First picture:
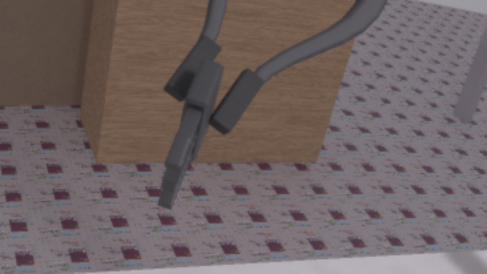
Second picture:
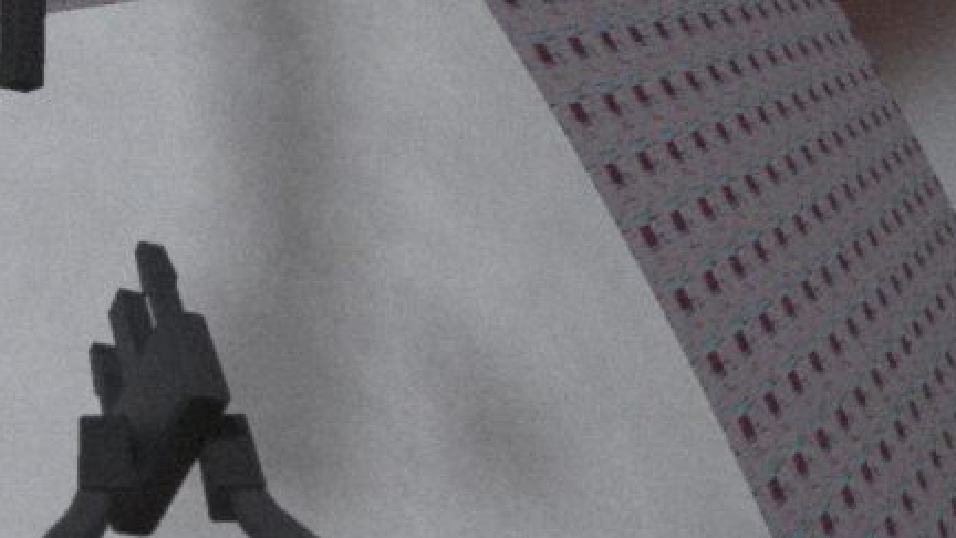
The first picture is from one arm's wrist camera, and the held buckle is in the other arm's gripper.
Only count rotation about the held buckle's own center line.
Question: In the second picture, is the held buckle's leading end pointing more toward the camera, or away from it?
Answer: Away
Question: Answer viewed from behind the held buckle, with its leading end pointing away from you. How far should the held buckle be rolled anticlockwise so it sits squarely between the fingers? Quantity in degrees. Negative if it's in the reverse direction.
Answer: +20
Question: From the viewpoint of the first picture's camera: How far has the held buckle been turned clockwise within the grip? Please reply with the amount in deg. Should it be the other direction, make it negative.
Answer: -20
